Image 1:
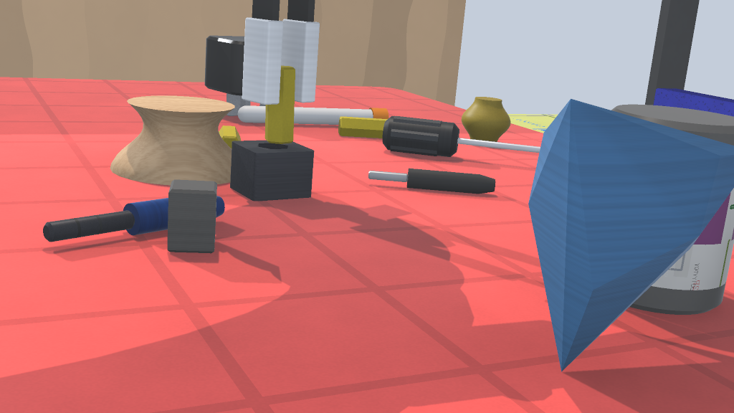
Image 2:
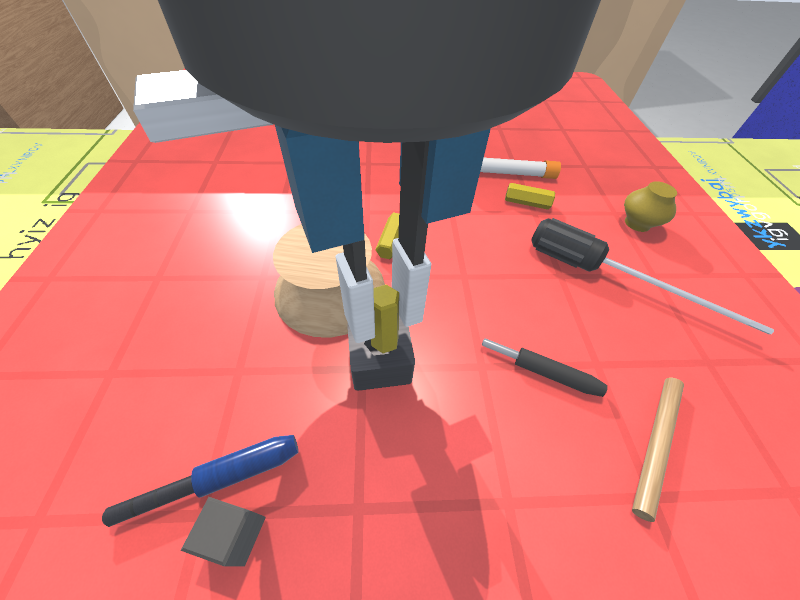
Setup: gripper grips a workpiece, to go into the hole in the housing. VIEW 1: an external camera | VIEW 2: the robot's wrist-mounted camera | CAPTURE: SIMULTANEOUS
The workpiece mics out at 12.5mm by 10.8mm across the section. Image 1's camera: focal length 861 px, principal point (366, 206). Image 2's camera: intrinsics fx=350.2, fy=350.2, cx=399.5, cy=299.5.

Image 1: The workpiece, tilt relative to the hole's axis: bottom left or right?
Right
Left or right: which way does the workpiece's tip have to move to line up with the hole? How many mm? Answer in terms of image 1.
2.4 mm left
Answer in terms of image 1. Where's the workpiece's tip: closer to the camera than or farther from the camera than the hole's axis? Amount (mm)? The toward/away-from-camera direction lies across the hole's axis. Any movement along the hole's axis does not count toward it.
0.5 mm closer
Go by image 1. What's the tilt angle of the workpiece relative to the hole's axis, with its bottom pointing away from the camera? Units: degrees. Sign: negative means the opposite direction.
-1
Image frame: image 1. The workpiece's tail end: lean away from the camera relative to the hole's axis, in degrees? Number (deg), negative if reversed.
1
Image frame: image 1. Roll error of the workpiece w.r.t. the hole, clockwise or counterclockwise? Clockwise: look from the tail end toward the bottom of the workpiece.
Counterclockwise
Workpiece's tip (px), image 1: (279, 142)
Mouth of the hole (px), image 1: (272, 146)
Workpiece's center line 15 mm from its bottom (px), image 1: (279, 106)
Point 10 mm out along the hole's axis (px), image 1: (274, 122)
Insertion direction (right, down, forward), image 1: [-0.08, 0.96, 0.25]
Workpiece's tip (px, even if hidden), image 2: (385, 342)
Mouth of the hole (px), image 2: (380, 341)
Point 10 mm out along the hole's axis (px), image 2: (380, 329)
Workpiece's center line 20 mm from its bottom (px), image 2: (384, 314)
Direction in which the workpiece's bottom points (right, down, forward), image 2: [-0.02, 0.63, 0.78]
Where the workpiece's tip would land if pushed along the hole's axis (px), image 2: (385, 344)
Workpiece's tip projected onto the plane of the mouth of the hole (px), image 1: (278, 146)
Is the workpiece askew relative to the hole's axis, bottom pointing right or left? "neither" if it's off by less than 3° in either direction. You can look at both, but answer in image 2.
neither
